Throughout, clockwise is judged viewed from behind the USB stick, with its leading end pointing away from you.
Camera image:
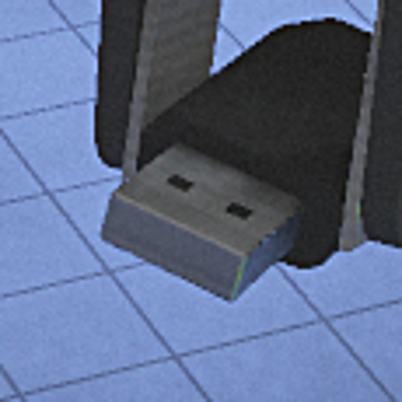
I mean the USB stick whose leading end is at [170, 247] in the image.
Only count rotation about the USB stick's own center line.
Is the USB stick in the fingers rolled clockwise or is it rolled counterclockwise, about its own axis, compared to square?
Counterclockwise
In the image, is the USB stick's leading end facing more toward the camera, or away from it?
Toward
